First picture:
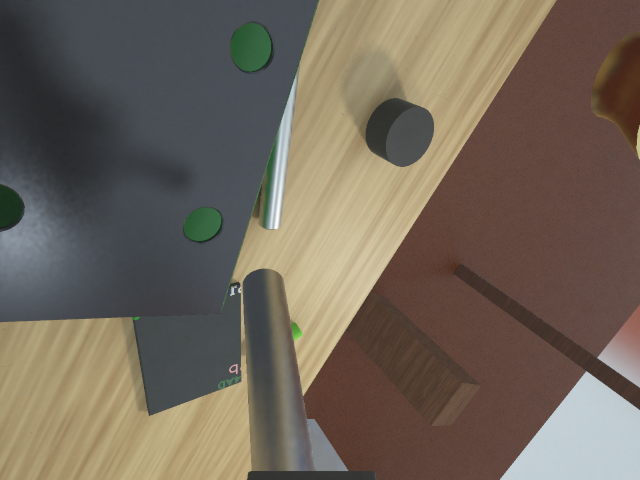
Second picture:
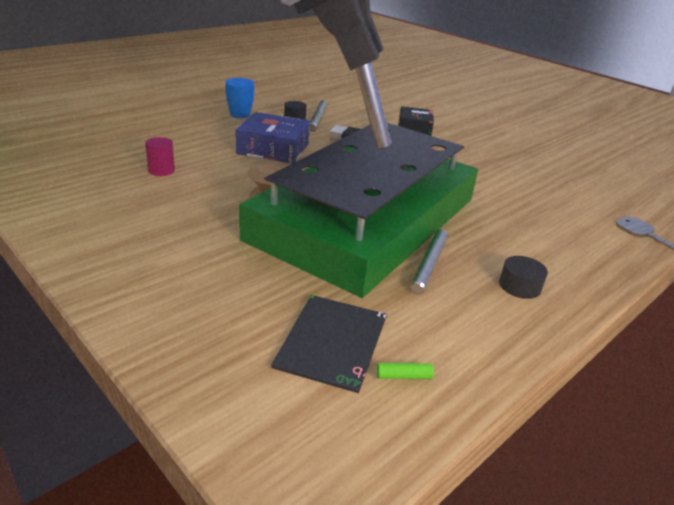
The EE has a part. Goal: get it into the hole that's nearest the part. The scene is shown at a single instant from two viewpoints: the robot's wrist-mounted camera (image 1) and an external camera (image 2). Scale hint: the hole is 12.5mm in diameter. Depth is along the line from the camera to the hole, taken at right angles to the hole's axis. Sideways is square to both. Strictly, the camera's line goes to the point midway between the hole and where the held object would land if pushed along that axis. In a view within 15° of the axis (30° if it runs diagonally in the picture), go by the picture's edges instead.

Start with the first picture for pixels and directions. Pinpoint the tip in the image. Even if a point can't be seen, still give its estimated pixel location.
[263, 281]

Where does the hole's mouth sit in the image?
[204, 226]

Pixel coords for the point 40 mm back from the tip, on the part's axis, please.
[277, 418]

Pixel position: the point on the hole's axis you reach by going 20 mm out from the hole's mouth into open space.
[227, 258]

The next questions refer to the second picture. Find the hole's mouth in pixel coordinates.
[372, 191]

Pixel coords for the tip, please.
[384, 146]

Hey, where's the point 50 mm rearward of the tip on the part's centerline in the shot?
[365, 73]

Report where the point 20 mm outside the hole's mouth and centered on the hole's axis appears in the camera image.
[375, 166]

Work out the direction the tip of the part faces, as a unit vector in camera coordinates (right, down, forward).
[0.29, 0.82, 0.49]

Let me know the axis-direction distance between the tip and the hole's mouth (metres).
0.035 m

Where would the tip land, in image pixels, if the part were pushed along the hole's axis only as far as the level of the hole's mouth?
[377, 192]

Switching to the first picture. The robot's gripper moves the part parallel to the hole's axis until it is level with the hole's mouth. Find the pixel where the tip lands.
[216, 221]

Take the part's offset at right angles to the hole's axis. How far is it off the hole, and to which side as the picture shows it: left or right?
4 mm to the right

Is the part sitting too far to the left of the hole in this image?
No

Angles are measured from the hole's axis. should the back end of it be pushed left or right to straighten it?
right
